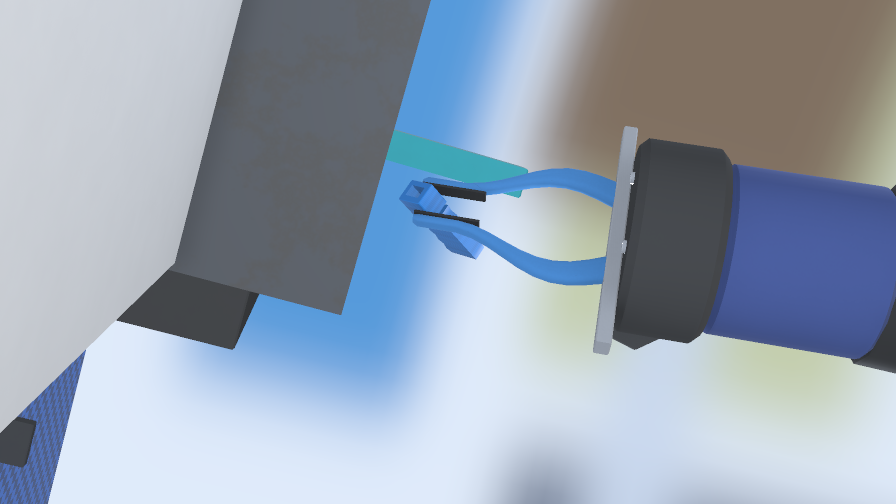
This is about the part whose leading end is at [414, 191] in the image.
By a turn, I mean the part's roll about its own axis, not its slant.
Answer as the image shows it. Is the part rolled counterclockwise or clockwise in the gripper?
clockwise
